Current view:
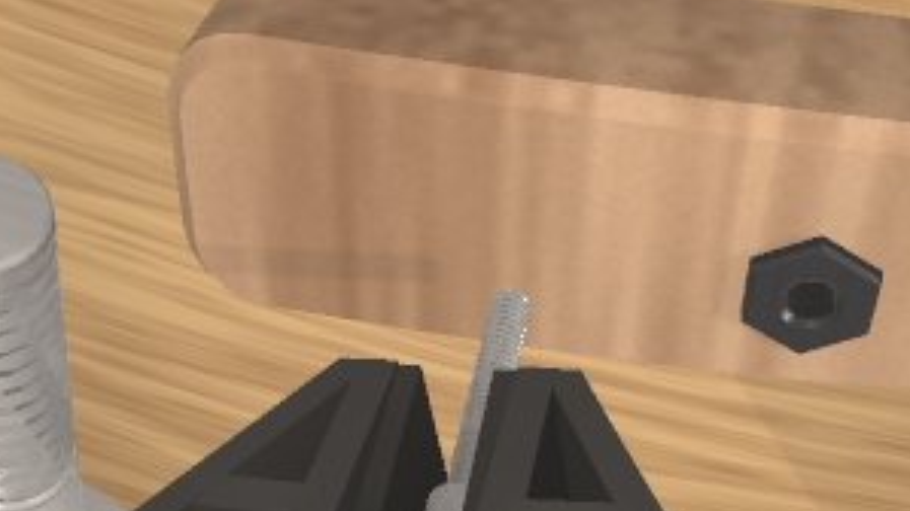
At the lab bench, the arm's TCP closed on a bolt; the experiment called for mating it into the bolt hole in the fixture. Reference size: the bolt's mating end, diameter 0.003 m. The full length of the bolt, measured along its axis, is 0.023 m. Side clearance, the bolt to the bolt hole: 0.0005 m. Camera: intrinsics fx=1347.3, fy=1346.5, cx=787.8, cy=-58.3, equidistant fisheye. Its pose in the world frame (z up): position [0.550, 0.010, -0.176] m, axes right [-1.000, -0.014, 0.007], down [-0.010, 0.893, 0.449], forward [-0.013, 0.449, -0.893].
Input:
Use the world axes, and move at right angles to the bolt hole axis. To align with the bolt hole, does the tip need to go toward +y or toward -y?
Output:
+y
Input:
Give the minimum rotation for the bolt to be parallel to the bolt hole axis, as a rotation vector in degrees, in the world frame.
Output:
[0, 0, 0]
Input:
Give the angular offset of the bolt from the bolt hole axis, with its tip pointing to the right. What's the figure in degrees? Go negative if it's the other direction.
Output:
0.2
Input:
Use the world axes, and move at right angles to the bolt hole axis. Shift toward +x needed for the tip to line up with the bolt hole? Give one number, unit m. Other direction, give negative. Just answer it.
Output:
-0.0220
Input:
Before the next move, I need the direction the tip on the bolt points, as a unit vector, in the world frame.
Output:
[0.00, 0.01, -1.00]
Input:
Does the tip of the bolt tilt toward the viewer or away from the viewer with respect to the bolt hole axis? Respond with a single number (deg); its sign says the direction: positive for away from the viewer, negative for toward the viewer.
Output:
0.4
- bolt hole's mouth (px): (810, 304)
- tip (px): (511, 303)
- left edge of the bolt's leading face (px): (491, 300)
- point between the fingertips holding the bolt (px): (470, 425)
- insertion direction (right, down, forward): [-0.01, -0.45, 0.89]
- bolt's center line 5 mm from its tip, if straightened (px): (500, 350)
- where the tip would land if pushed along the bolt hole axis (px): (516, 283)
